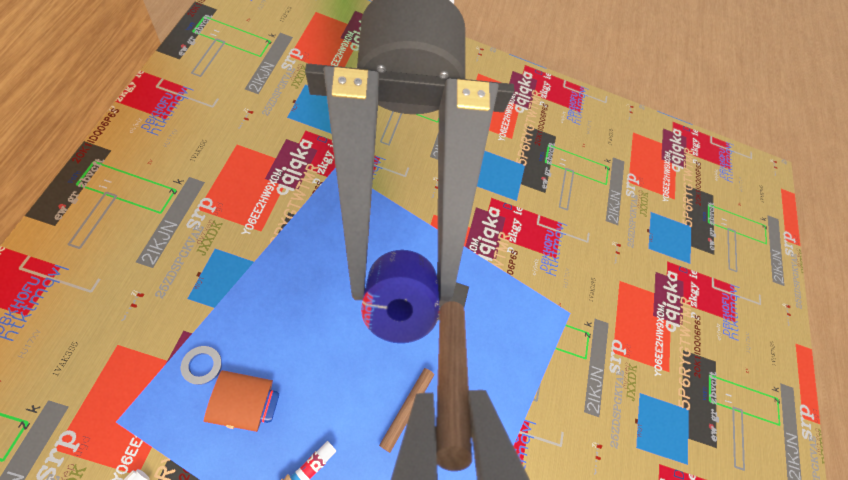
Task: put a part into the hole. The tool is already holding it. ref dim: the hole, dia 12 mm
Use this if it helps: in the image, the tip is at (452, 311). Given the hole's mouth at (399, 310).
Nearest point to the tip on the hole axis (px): (399, 312)
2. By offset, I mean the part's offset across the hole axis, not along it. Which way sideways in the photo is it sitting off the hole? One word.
right
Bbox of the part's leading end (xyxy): [439, 301, 464, 322]
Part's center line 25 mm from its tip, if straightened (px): (456, 347)
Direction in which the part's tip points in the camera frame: [0.05, -0.45, 0.89]
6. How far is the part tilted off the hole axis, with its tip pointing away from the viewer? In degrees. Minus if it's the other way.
-2.1
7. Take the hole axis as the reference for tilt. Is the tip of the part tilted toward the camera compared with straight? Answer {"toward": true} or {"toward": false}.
{"toward": true}
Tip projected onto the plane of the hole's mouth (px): (451, 309)
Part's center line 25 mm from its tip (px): (452, 349)
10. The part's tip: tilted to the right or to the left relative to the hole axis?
Right
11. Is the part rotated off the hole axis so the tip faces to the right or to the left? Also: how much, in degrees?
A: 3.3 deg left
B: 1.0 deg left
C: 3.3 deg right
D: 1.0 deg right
C
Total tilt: 3.9 deg
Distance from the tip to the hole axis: 23.2 mm
